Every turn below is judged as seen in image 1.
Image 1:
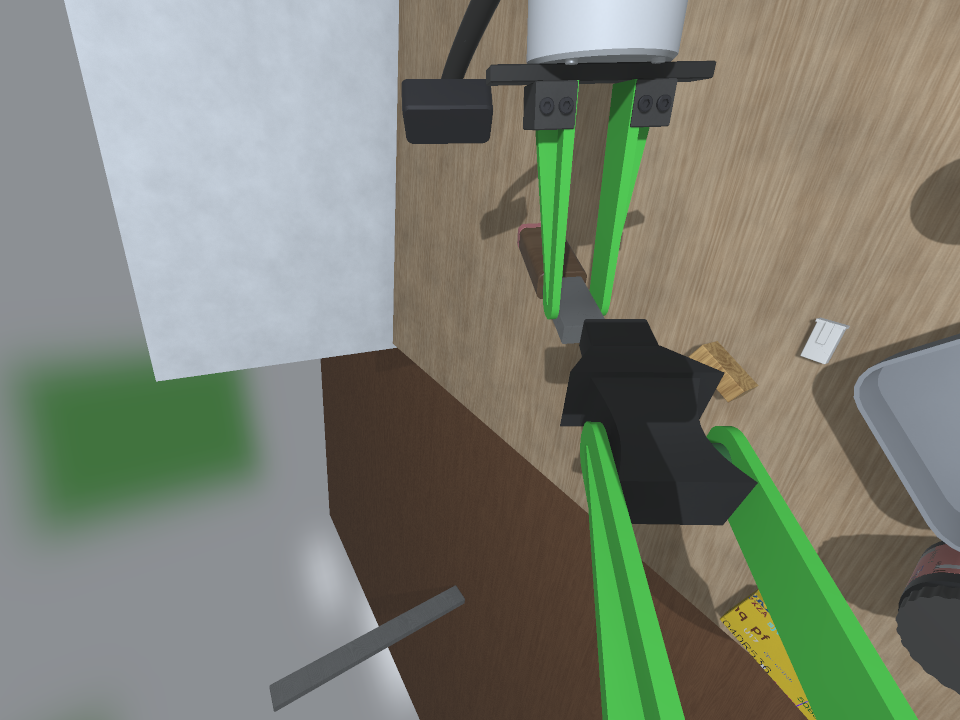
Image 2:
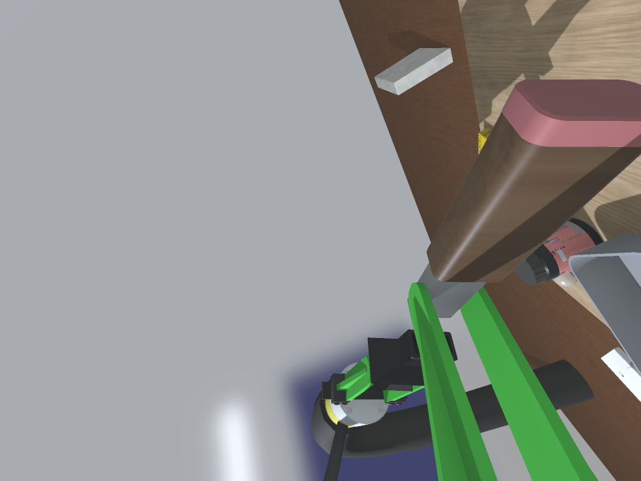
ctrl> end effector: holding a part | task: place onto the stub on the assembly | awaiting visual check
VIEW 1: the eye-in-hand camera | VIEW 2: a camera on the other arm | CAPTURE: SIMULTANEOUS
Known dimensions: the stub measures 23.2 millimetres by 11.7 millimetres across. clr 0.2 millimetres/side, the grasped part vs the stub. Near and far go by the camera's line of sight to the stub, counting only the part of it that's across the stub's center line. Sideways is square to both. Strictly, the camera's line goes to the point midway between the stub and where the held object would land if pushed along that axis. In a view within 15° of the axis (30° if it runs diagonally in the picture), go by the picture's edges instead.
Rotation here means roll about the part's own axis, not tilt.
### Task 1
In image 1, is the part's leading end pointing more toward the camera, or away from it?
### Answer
Away

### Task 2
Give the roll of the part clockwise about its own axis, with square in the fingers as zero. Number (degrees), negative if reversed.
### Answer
-2
